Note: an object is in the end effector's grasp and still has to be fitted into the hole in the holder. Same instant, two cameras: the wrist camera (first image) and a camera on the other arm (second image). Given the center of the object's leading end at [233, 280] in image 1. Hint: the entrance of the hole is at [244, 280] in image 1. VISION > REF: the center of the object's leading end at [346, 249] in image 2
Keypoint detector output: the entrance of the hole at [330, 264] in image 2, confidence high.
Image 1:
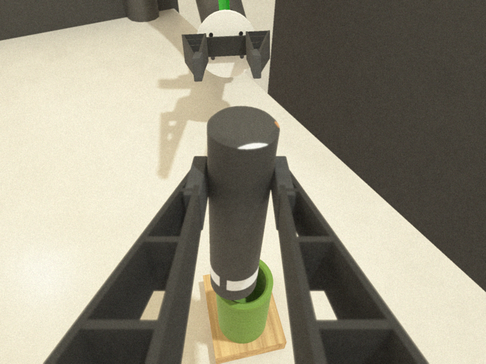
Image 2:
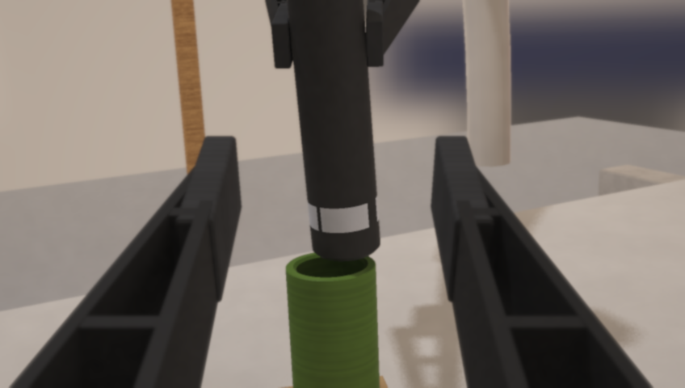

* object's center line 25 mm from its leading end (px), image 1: [234, 258]
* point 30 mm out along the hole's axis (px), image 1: [245, 257]
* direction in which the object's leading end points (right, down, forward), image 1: [-0.05, 0.73, 0.68]
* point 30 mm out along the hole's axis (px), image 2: [327, 197]
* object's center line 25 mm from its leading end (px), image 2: [342, 195]
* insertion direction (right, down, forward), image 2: [0.04, 0.97, 0.24]
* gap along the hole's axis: 6 mm
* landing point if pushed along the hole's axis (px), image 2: [347, 261]
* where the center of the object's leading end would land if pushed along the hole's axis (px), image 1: [233, 284]
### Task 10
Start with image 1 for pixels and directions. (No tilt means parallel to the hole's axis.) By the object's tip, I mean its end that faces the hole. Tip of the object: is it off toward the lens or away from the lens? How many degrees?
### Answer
Toward the lens, 4.4°
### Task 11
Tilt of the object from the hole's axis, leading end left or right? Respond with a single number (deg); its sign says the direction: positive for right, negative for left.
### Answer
-2.1
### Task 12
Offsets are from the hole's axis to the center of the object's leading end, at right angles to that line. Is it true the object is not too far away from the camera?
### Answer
Yes
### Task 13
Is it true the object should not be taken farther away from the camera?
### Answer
No
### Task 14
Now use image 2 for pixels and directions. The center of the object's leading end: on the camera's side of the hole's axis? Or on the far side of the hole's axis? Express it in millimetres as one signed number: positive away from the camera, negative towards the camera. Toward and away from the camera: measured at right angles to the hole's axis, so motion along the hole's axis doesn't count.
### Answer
2
